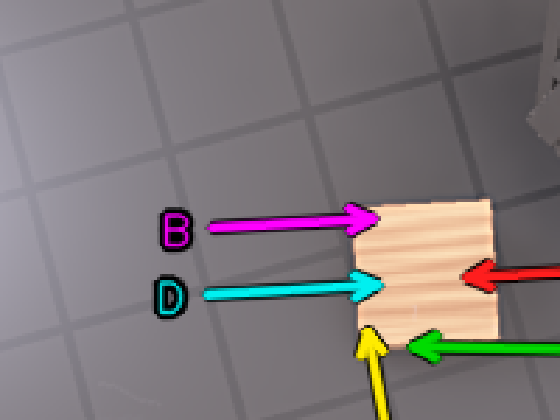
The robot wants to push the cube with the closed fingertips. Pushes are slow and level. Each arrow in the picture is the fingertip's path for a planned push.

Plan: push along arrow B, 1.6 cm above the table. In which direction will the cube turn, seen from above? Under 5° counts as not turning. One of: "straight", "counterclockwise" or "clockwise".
clockwise

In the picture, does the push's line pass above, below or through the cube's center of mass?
Above it

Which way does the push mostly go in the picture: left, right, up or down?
right

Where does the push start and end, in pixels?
From [212, 227] to [372, 218]
